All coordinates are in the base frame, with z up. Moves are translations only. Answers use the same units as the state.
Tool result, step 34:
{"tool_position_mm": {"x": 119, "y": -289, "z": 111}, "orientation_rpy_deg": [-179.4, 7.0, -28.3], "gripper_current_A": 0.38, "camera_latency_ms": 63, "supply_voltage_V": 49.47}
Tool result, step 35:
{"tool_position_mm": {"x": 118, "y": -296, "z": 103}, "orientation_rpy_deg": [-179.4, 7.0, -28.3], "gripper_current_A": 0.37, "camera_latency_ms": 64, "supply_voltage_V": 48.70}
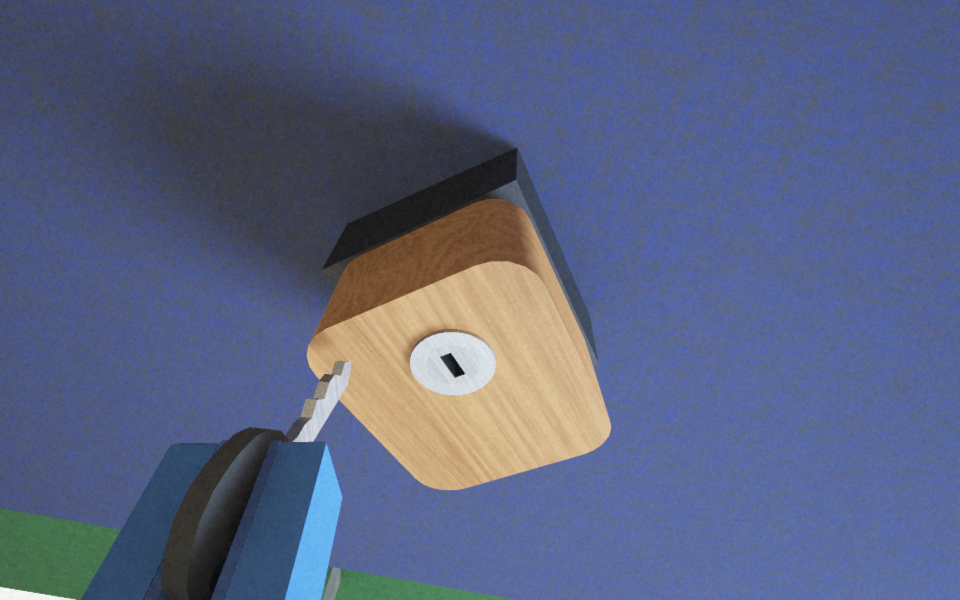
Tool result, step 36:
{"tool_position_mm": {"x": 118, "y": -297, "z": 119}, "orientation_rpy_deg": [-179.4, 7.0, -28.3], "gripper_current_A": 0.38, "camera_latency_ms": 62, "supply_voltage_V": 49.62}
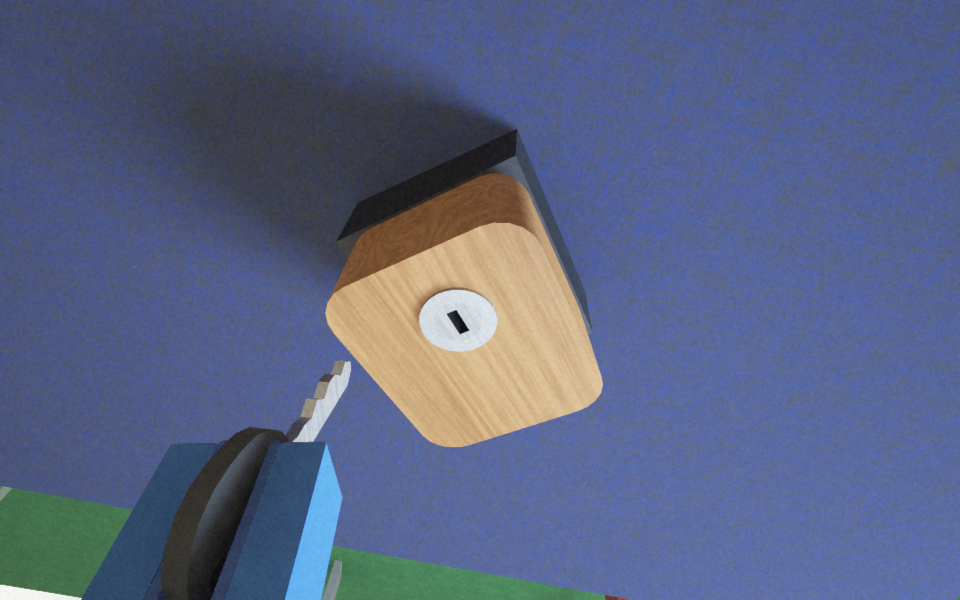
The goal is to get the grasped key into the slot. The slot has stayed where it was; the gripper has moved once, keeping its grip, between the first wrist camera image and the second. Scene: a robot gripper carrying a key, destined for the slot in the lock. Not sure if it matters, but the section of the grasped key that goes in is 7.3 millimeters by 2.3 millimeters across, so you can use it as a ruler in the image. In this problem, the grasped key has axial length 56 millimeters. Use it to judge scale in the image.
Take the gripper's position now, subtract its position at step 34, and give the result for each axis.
{"x": -1, "y": -8, "z": 8}
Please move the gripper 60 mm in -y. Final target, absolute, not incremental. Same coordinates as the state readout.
{"x": 118, "y": -357, "z": 119}
